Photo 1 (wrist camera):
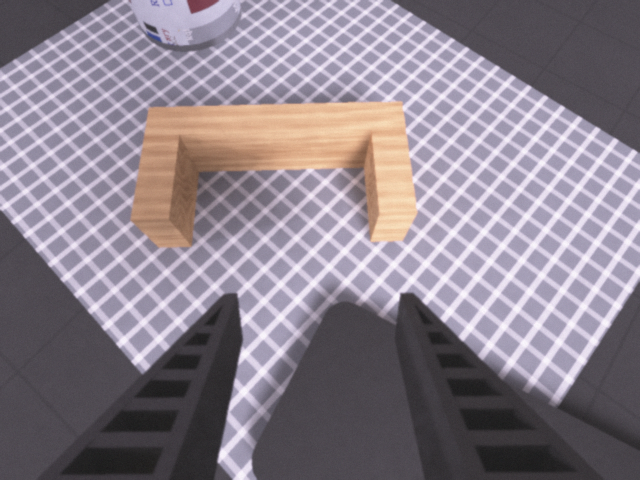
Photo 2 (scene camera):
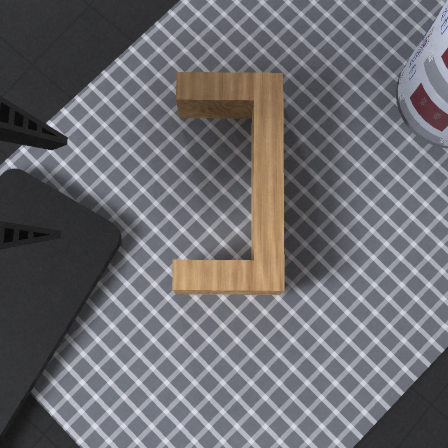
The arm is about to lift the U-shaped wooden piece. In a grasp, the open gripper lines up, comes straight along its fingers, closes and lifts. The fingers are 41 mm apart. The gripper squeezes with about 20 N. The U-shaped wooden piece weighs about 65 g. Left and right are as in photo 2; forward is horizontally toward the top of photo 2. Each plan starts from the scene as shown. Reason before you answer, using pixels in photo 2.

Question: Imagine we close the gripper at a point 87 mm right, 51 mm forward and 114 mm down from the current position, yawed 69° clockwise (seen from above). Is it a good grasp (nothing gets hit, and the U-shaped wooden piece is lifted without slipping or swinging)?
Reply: Open fingertips: (204, 160) and (265, 140)
Their height above the table: -34 mm
Way in: a finger hits the table at (176, 67).
Answer: No.

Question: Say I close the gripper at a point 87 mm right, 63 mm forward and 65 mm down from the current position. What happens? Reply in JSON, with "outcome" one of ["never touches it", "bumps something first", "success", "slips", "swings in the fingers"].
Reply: Open fingertips: (236, 141) and (238, 73)
Their height above the table: 15 mm
Way in: clear.
The fingers overlap it by 36 mm from their tips.
Width at the pads: 17 mm
Once gripped, the pads press on it head-on.
Weight: about 65 g
Center of mass: (245, 185)
The pads can hold that.
Answer: {"outcome": "success"}

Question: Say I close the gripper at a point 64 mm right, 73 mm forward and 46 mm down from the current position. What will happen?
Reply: Open fingertips: (194, 114) and (197, 44)
Their height above the table: 34 mm
Way in: clear.
The fingers overlap it by 6 mm from their tips.
Width at the pads: 15 mm
Once gripped, the pads press on it head-on.
Weight: about 65 g
Center of mass: (245, 185)
The pads can hold that.
Answer: It's held firmly, and lifts cleanly.

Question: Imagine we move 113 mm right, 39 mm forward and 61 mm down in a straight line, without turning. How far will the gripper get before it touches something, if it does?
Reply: Path of the gripper's tip: (56, 189) to (283, 144)
Height above the table: 80 mm to 19 mm
After 111 mm, a finger hits the U-shaped wooden piece at (219, 99).
Answer: About 111 mm

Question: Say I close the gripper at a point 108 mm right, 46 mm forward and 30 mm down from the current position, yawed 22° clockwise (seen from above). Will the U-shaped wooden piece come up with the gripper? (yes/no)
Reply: Open fingertips: (263, 151) and (294, 83)
Their height above the table: 50 mm
Way in: clear.
Between the pads: nothing. They close 15 mm to the side of it.
Answer: no
